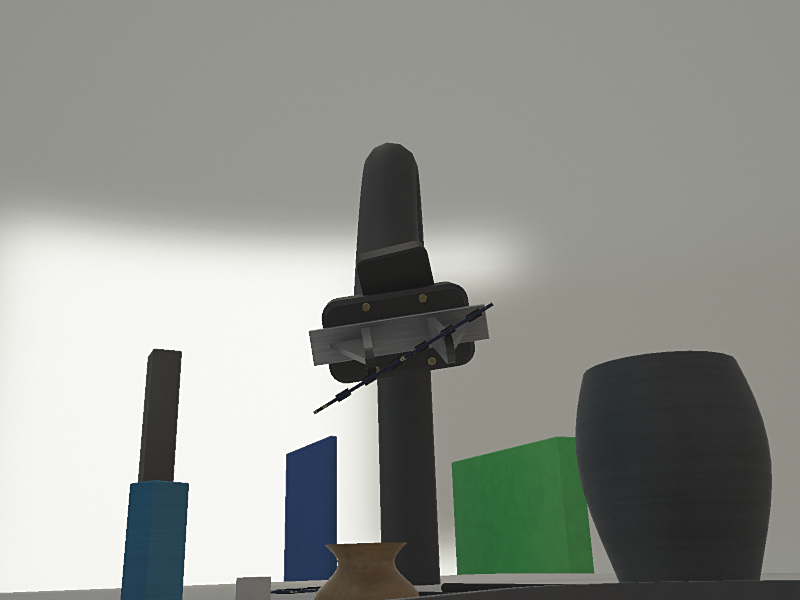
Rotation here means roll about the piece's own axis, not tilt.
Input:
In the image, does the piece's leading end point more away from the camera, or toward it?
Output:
Toward

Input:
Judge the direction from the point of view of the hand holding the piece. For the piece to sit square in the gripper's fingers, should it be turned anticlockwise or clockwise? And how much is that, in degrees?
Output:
Anticlockwise, 22.4 degrees

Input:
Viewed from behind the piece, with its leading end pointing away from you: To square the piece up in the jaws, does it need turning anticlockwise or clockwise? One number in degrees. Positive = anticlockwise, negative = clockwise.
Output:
22.4
